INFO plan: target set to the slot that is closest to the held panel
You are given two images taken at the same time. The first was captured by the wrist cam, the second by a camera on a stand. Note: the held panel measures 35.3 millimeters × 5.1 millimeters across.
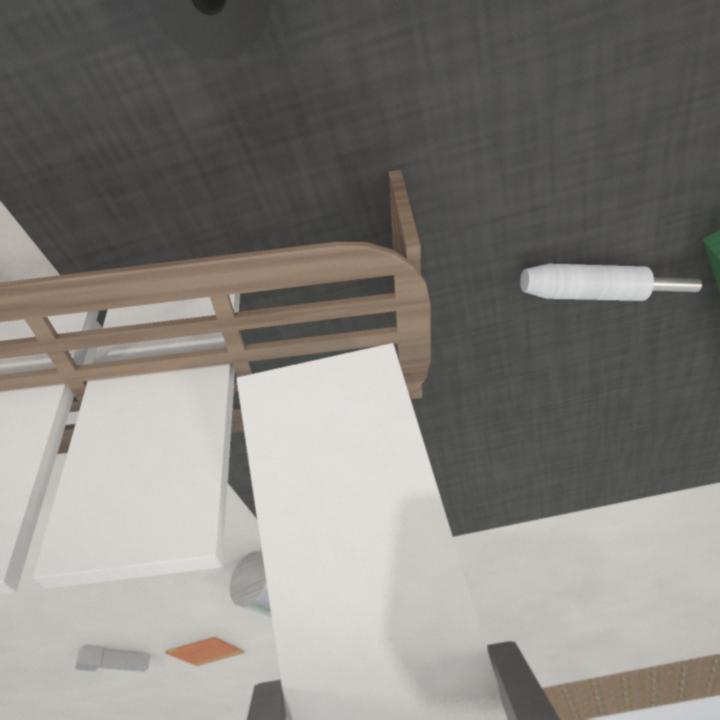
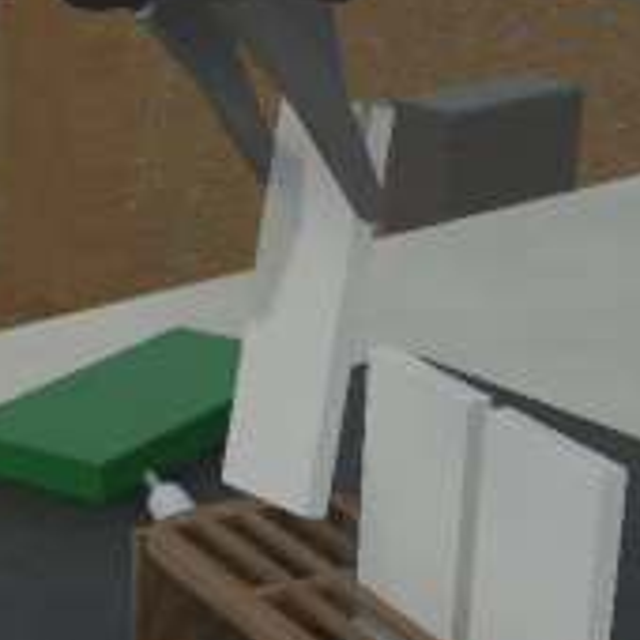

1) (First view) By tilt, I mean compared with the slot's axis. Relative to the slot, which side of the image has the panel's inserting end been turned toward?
Left
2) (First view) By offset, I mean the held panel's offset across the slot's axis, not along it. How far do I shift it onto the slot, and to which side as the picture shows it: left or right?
1.0 mm to the right
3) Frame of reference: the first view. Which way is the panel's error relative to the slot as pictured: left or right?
Left
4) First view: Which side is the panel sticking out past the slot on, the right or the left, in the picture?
left
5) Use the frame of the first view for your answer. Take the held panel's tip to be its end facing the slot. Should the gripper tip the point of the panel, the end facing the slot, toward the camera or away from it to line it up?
Away from it
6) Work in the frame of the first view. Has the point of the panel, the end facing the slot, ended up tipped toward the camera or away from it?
Toward the camera
